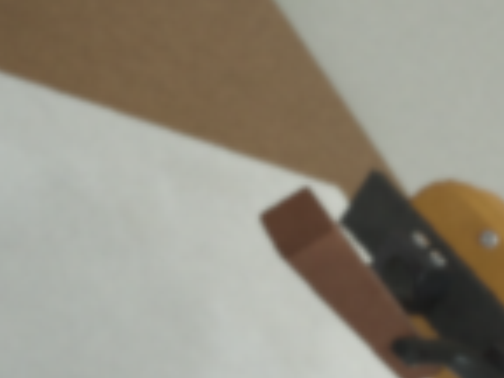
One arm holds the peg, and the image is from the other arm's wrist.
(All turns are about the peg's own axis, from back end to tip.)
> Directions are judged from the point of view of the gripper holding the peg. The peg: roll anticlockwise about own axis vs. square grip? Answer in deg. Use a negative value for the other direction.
9
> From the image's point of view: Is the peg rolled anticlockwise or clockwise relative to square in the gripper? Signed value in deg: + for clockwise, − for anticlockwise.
9
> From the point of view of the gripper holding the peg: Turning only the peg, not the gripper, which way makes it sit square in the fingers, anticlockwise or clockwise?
Clockwise
